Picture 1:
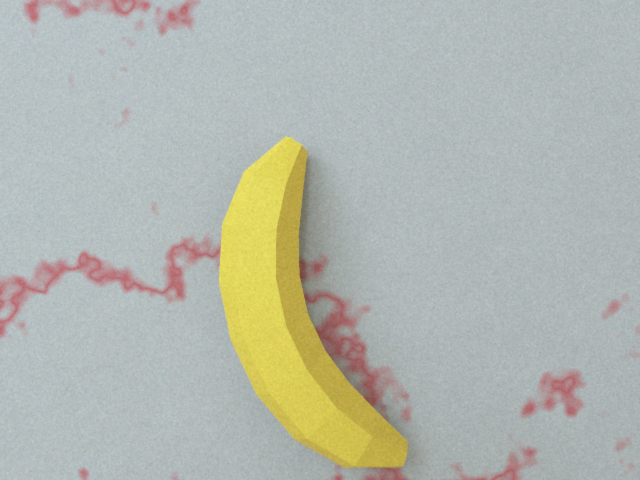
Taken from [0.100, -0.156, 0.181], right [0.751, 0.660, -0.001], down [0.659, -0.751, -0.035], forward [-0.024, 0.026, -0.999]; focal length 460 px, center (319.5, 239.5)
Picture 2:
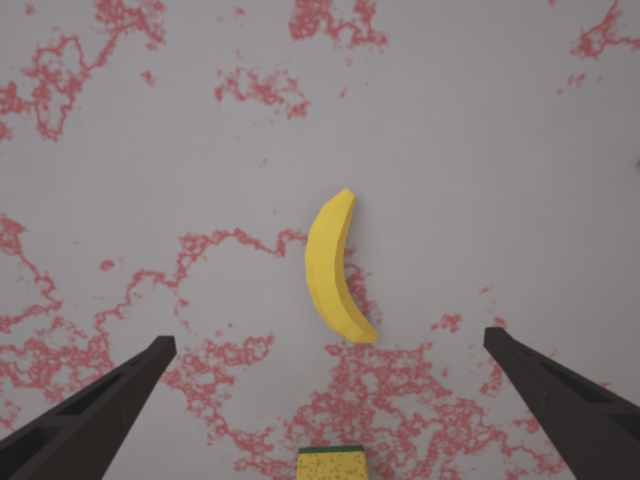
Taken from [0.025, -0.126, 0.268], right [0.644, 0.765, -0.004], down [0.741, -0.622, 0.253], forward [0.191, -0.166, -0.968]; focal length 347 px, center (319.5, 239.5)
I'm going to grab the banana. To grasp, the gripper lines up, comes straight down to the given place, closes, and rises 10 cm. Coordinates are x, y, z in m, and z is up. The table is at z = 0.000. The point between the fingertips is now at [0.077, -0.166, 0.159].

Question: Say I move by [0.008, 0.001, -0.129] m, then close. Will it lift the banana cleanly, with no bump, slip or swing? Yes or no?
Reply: No

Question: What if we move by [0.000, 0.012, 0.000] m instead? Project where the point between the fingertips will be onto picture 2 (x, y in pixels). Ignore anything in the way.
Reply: [357, 320]

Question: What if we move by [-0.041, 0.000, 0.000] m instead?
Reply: [249, 256]
